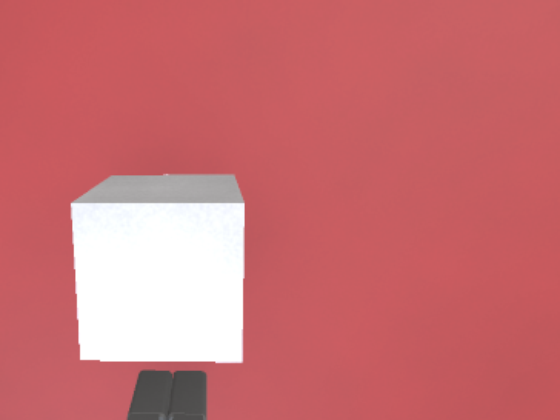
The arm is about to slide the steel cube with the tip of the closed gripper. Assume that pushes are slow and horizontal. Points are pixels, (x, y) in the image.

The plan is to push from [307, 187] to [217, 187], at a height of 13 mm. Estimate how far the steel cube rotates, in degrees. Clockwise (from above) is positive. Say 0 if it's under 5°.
-21
